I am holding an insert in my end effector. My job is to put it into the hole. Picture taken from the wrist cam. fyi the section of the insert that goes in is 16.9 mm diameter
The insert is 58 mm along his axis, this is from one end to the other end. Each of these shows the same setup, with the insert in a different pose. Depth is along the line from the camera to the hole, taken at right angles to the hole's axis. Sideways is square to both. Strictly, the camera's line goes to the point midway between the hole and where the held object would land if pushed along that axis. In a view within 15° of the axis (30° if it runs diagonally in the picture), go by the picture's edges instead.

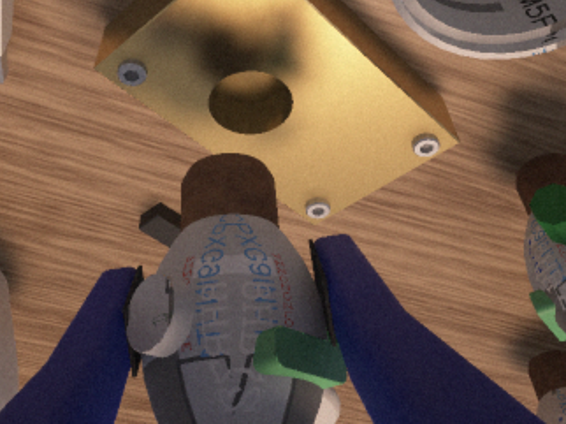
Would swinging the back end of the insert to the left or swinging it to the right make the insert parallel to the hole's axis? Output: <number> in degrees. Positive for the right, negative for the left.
-2.2

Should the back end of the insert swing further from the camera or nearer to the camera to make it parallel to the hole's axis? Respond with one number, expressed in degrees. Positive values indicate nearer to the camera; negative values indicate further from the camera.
12.0

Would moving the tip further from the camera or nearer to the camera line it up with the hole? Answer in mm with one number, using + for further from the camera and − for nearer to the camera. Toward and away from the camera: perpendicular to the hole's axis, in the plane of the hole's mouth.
-1.6

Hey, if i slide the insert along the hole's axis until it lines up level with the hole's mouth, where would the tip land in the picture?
(228,110)

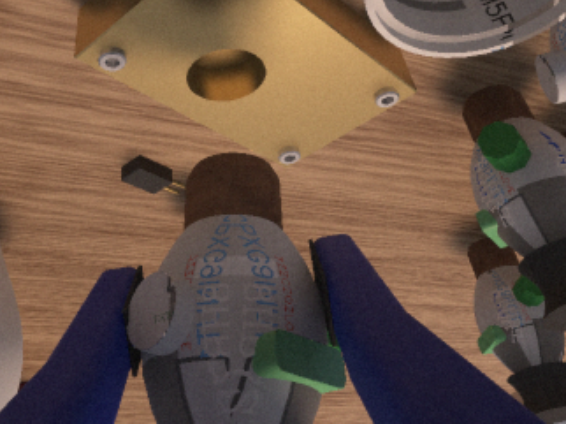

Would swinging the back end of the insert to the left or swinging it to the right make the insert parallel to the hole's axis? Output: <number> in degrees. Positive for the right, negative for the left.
6.1

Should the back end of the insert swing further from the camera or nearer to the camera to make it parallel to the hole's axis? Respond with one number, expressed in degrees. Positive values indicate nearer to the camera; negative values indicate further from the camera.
2.7

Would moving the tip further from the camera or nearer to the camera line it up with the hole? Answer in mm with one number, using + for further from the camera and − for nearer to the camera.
3.3

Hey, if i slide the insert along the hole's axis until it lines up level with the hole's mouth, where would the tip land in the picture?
(219,67)

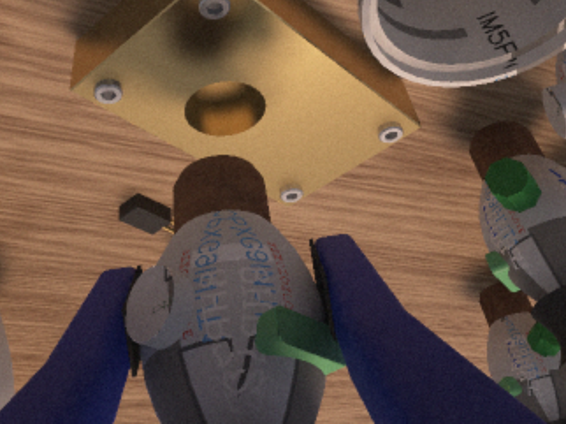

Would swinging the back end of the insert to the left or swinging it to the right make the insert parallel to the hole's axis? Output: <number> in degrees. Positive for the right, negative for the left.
0.0

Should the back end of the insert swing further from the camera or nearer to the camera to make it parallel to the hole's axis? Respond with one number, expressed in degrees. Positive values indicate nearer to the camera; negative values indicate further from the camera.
0.0

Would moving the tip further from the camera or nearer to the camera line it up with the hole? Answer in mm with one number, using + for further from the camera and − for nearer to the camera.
2.6

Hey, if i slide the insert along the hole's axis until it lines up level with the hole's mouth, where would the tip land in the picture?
(210,103)

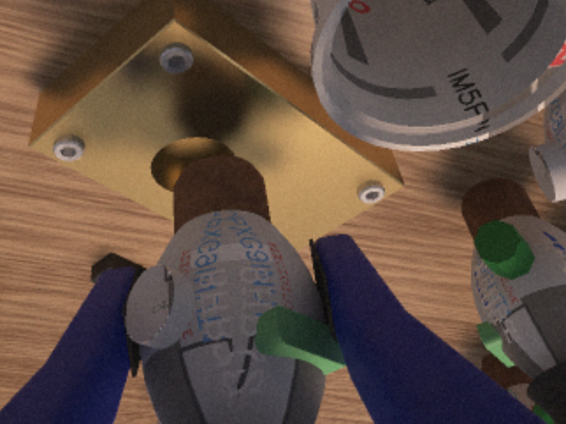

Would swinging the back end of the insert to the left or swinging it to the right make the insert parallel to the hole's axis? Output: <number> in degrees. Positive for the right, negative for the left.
-0.7

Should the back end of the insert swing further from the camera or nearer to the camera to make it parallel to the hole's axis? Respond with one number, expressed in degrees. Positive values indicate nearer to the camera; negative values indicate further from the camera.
3.8

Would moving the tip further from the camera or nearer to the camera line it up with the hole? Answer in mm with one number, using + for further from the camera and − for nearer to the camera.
5.3

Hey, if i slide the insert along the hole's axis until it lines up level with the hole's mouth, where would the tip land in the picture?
(215,147)

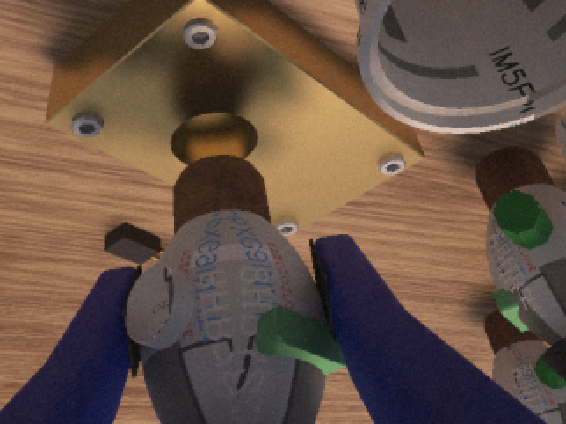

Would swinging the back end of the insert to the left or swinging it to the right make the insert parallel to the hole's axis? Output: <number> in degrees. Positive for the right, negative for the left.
0.0

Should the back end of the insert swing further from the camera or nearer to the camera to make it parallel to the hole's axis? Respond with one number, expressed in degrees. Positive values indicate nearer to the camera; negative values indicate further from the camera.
0.0

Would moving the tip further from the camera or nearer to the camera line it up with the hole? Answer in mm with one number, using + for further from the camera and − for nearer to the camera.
0.0

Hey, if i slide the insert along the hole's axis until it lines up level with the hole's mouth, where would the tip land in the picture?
(214,142)

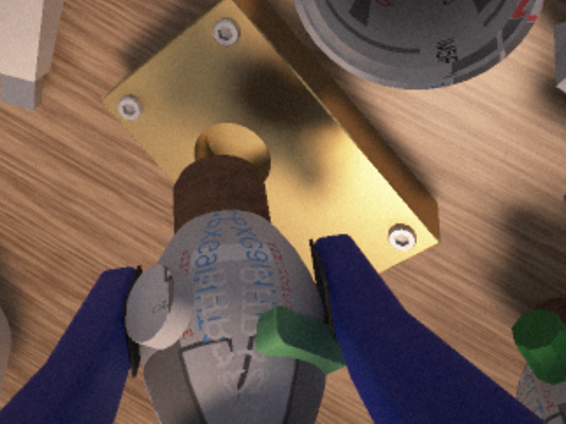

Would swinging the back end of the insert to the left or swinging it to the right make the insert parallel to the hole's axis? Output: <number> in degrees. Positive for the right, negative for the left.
-27.0

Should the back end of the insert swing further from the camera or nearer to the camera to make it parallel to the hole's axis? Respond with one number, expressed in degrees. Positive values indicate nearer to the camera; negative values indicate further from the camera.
13.9

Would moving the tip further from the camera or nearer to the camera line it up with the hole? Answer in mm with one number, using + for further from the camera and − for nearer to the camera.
7.6

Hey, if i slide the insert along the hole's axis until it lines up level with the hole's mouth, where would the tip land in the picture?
(242,130)

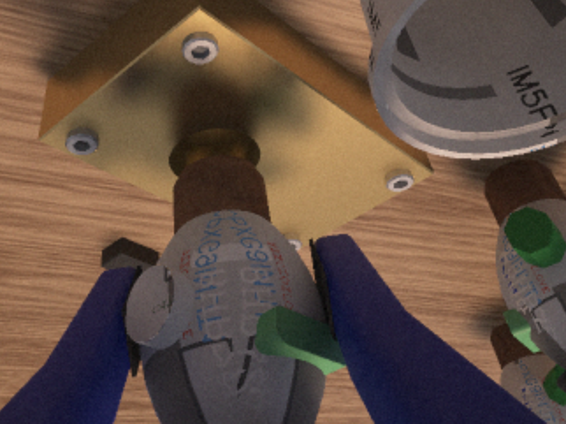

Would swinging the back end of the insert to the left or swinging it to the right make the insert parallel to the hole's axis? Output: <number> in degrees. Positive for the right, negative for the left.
0.0

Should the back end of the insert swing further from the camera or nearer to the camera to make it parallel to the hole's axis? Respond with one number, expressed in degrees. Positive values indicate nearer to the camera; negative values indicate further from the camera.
0.0

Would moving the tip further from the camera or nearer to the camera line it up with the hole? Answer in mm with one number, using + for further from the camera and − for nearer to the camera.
-1.7

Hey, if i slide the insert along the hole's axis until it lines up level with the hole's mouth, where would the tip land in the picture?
(216,164)
